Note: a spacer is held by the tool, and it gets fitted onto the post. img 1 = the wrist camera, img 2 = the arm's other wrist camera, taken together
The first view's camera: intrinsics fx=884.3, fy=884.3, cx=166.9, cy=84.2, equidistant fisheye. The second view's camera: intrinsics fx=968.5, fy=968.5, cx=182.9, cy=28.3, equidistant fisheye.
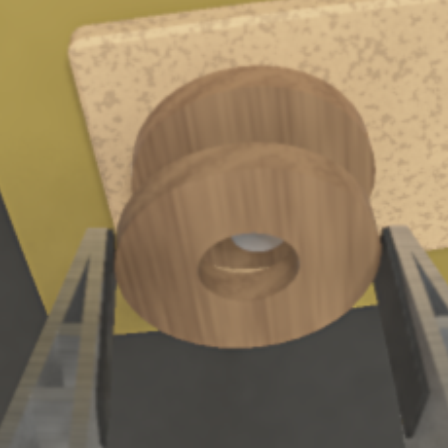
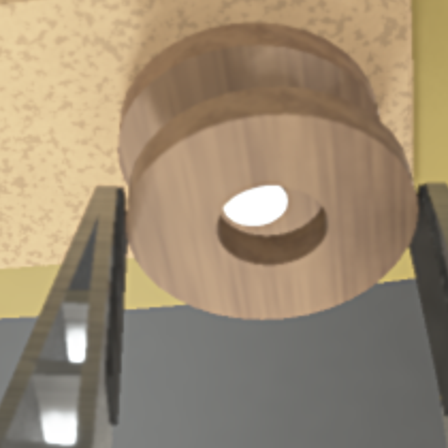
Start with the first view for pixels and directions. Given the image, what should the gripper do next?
It's lined up and straight, so slide it straight on.
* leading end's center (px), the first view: (246, 239)
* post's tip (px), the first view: (259, 231)
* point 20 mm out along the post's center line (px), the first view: (271, 339)
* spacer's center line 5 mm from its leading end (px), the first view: (248, 265)
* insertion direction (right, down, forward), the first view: [0.00, -0.59, 0.81]
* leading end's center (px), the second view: (270, 197)
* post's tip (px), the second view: (254, 202)
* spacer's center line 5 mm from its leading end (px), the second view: (272, 224)
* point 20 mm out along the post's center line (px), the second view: (262, 318)
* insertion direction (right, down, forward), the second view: [0.00, -0.57, 0.82]
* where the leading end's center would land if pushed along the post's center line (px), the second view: (269, 195)
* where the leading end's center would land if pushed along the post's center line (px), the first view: (245, 238)

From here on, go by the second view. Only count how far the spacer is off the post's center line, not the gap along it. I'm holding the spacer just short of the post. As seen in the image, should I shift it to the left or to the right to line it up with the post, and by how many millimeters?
To the left, 2 mm
